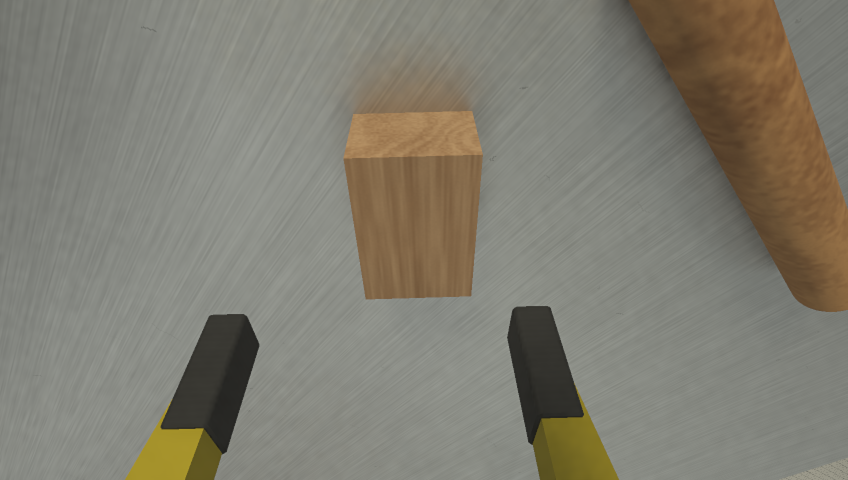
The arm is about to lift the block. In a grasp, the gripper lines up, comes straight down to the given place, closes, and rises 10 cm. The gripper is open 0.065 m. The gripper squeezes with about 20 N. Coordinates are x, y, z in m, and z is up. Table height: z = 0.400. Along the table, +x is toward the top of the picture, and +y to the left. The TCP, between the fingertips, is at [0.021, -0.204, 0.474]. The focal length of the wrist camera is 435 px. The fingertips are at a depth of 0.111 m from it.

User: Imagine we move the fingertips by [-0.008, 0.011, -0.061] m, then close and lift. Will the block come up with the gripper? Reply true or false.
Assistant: false
